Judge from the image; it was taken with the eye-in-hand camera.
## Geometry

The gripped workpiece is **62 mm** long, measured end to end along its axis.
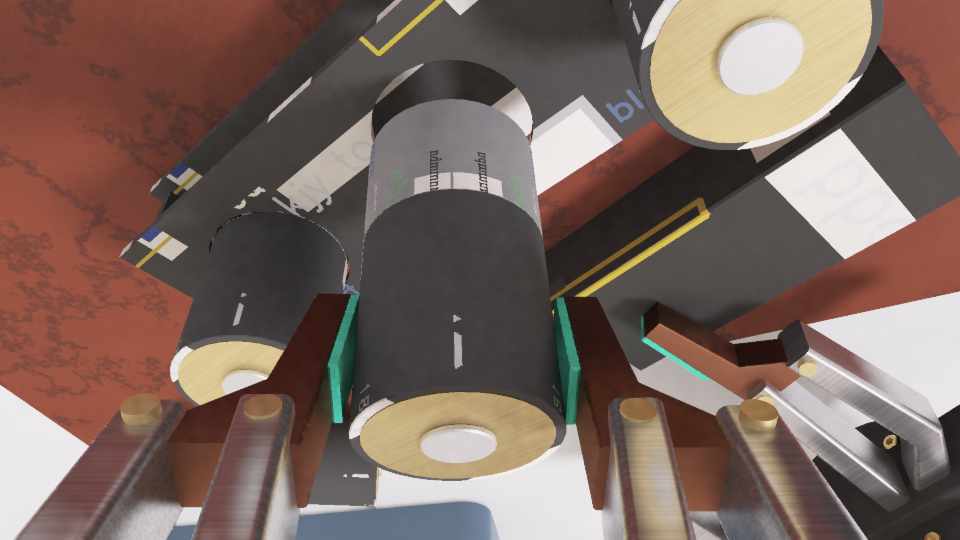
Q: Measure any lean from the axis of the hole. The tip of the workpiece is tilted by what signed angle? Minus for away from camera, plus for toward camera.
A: +5°
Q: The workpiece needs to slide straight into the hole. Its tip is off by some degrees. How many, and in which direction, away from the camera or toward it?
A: 5 degrees, toward the camera.
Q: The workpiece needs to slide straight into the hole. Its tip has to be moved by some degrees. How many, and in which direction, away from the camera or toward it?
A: 5 degrees, away from the camera.
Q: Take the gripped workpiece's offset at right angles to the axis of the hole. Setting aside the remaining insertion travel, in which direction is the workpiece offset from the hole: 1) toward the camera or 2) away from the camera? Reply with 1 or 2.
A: 2
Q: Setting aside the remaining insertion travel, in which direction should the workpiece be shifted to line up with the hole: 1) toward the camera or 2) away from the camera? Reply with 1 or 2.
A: 1
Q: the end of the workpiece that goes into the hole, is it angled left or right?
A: left
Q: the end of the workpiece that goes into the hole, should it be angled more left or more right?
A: right
